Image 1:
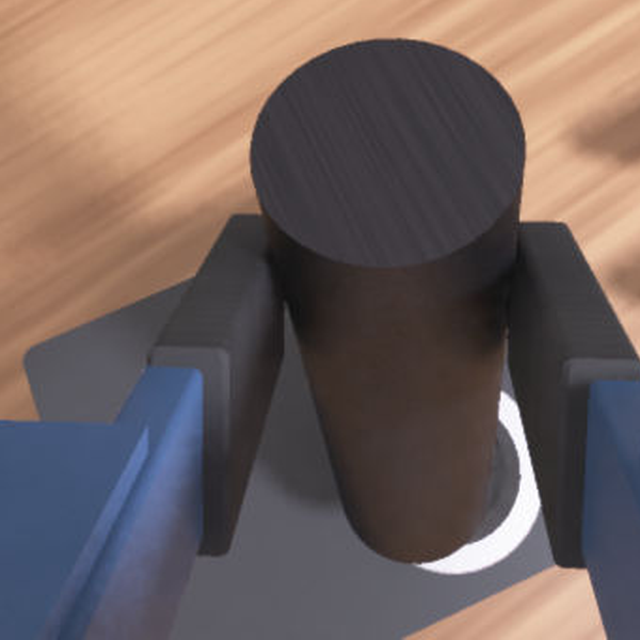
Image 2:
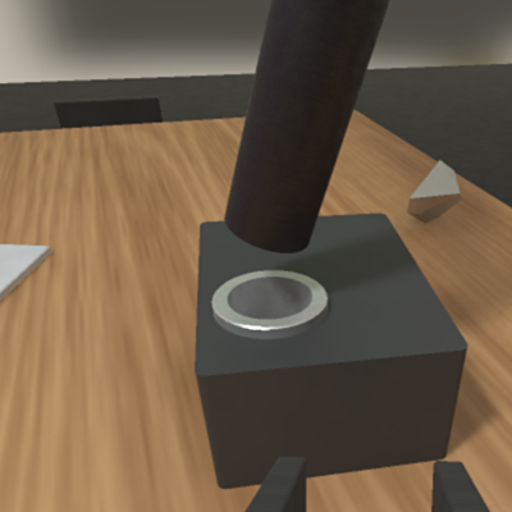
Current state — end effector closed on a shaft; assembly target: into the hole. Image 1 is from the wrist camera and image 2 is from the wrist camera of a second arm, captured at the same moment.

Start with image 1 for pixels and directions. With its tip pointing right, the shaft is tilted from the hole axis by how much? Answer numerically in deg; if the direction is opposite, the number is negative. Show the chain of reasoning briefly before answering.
Tip at [414, 482]
50 mm back along its center line: [405, 368]
If it were straight, that would be at [415, 495]
The difference has a component of 8.6 px left
At about 7.56 px/mm, that's 8.6 / 7.56 = 1.1 mm
Its rear end leans asin(1.1 / 50) = 1° that way, so its tip points right
Answer: 1
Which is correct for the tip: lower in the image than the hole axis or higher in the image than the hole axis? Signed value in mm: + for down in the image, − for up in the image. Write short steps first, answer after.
Tip at [414, 482], hole at [450, 470]
Gap along the axis ≈ 19.5 mm
Pushed straight in, it lands at [414, 479]
Its miss has a component of 9.5 px down in the image
Scale that way ≈ 5.59 px/mm
Offset = 9.5 / 5.59 = 1.7 mm
Answer: 1.7
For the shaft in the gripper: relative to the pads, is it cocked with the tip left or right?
right
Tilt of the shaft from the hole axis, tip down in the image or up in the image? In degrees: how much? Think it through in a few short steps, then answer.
Tip at [414, 482]
50 mm back along its center line: [405, 368]
If it were straight, that would be at [415, 495]
The difference has a component of 126.5 px up in the image
At about 7.99 px/mm, that's 126.5 / 7.99 = 15.8 mm
Its rear end leans asin(15.8 / 50) = 18° that way, so its tip points down in the image
Answer: down, 18°
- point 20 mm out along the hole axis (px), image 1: [454, 472]
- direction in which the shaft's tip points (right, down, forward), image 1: [0.05, 0.62, 0.78]
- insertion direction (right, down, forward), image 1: [0.03, 0.34, 0.94]
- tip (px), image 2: [267, 228]
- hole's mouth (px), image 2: [270, 296]
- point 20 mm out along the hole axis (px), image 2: [265, 237]
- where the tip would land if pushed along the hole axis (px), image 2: [272, 285]
